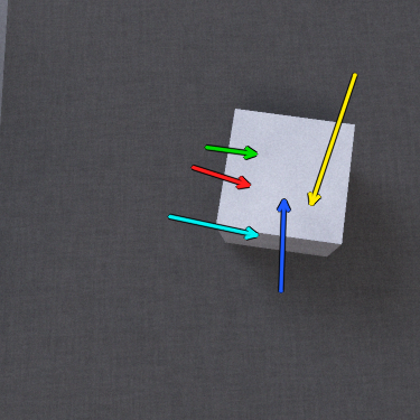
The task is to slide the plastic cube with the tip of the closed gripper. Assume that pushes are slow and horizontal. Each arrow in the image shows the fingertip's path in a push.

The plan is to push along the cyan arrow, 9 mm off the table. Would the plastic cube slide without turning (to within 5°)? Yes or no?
No
